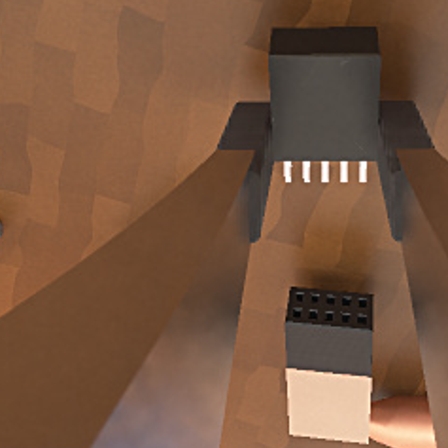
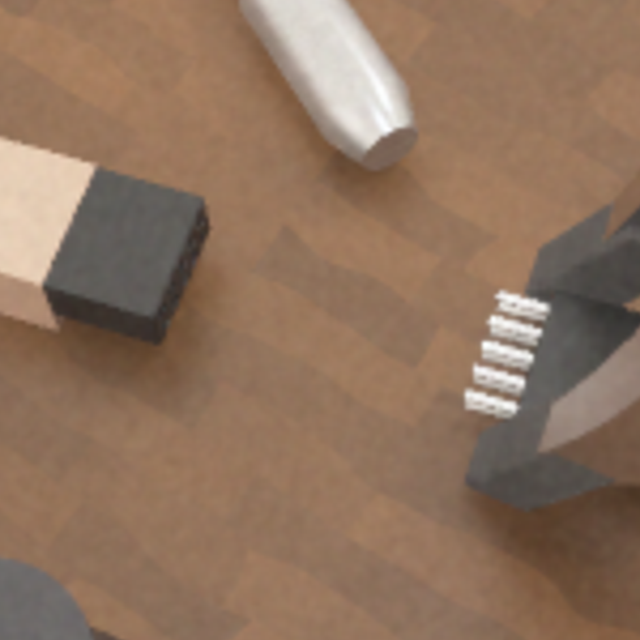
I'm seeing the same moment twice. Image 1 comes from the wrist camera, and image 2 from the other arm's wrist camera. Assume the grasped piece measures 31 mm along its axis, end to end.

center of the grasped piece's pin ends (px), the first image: (325, 172)
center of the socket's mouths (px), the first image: (330, 307)
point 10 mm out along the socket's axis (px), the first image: (330, 277)
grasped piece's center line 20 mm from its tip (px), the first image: (324, 89)
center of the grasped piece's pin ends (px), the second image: (482, 350)
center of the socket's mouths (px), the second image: (183, 272)
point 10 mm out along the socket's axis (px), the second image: (254, 292)
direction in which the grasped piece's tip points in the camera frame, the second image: [-0.96, -0.26, 0.14]
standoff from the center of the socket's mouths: 41 mm
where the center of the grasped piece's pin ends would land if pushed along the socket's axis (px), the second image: (185, 265)
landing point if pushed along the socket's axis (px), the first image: (326, 309)
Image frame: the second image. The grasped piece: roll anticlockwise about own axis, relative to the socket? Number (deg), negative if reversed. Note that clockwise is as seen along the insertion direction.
6
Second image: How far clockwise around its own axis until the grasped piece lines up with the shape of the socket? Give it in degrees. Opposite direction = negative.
6
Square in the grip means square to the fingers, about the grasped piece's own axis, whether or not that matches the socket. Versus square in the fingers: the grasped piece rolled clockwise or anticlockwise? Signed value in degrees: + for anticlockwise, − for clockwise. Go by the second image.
0
